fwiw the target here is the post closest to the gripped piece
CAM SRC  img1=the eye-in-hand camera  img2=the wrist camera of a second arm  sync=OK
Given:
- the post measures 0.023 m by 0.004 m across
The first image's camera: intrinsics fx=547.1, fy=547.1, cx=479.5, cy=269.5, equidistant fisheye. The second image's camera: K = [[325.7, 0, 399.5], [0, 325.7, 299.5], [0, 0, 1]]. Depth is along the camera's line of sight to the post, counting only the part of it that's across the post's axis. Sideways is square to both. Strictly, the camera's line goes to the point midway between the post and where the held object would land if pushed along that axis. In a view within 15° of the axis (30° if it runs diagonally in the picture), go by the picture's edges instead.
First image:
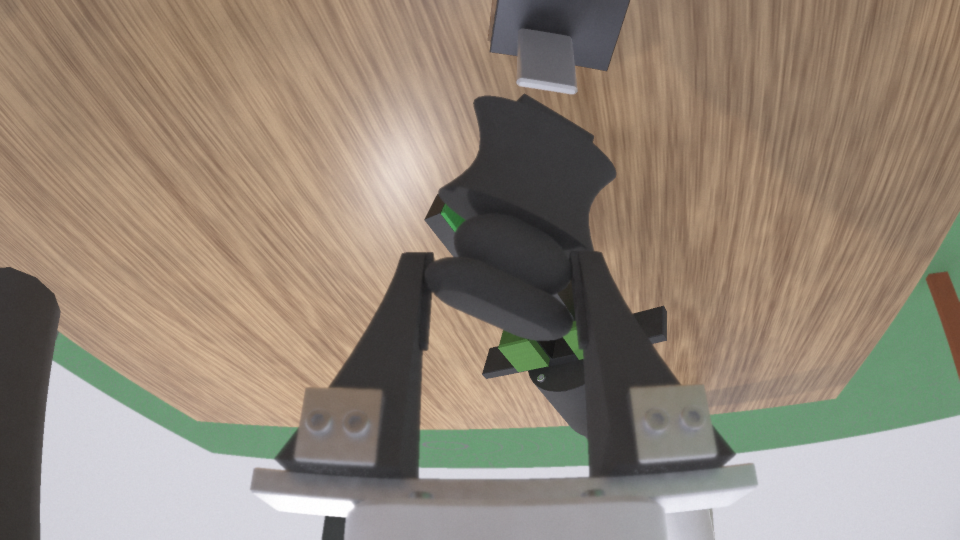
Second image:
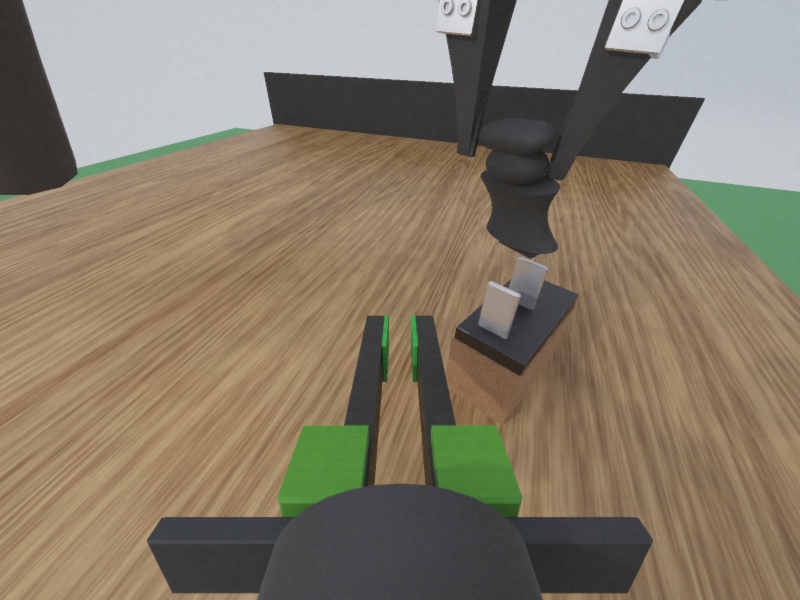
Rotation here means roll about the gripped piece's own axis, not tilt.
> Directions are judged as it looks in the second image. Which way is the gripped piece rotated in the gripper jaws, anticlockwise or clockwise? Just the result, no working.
clockwise
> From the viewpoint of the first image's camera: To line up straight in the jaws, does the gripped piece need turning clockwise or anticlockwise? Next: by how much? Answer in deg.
anticlockwise, 28 degrees
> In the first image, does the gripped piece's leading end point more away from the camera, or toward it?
away
